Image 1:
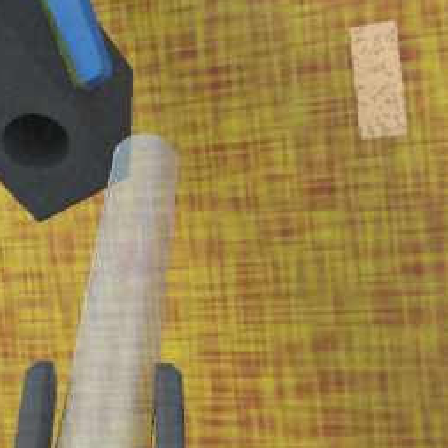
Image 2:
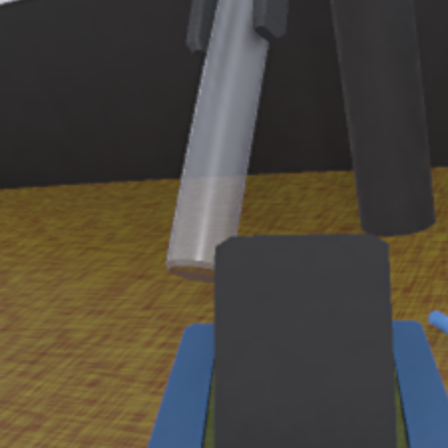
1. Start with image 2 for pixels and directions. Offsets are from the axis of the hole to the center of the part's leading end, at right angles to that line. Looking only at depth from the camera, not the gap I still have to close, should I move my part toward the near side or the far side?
Toward the near side.

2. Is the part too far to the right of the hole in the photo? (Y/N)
N

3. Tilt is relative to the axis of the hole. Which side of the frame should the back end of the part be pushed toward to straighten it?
Left
